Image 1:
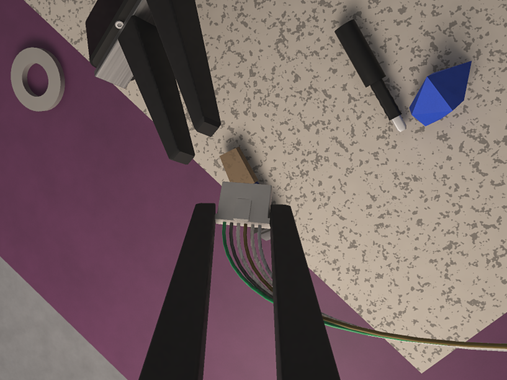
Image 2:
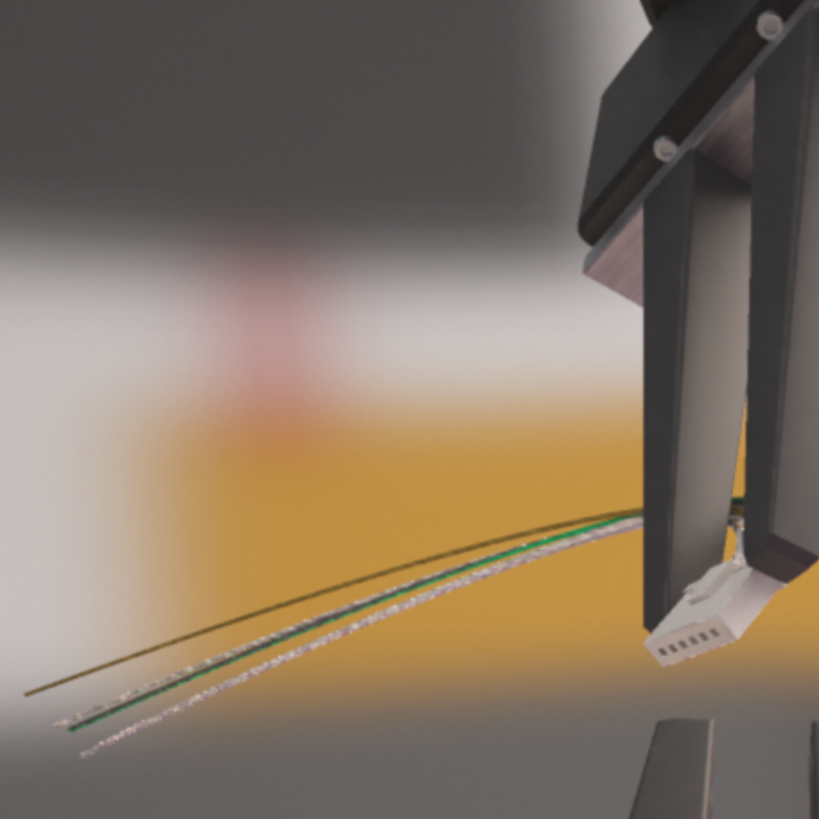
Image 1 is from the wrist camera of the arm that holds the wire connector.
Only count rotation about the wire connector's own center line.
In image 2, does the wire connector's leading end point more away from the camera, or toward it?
Toward
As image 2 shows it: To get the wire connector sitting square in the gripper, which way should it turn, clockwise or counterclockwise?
Counterclockwise
